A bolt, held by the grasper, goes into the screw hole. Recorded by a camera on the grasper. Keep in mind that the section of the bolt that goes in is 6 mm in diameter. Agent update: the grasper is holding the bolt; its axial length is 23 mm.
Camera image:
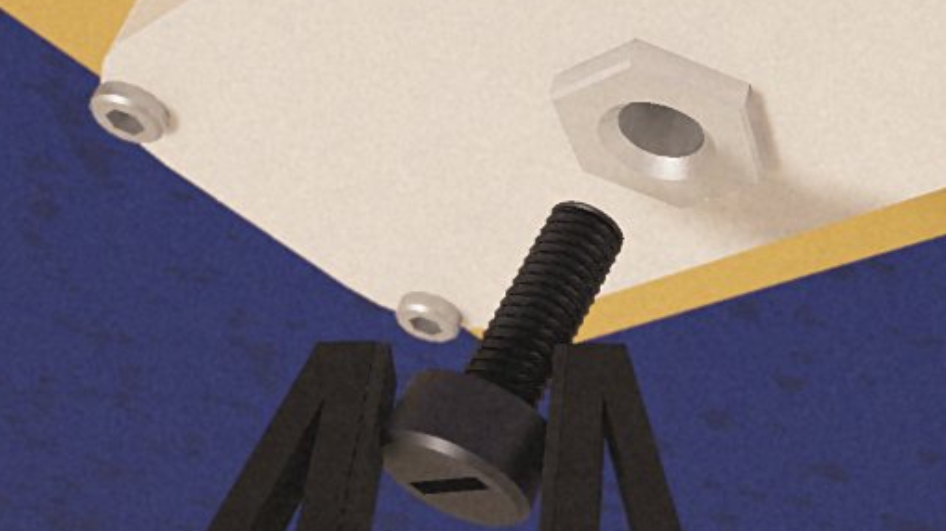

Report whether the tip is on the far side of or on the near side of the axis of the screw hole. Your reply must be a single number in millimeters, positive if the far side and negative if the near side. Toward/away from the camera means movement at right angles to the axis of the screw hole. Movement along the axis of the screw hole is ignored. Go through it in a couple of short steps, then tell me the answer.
Tip at [589, 225], screw hole at [657, 142]
Gap along the axis ≈ 11.8 mm
Pushed straight in, it lands at [628, 103]
Its miss has a component of 27.4 px to the near side
Scale that way ≈ 7.55 px/mm
Offset = 27.4 / 7.55 = 3.6 mm
Answer: -3.6
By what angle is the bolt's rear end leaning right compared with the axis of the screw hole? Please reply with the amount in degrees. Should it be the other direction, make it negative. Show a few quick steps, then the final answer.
Tip at [589, 225]
20 mm back along its center line: [468, 448]
If it were straight, that would be at [511, 461]
The difference has a component of 45.1 px left
At about 14.87 px/mm, that's 45.1 / 14.87 = 3.0 mm
Its rear end leans asin(3.0 / 20) = 9° that way, so its tip points right
Answer: -9
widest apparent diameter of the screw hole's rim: 90 px
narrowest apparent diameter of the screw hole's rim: 52 px
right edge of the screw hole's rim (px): [699, 156]
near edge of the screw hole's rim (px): [665, 116]
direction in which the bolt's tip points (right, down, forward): [0.35, -0.79, 0.50]
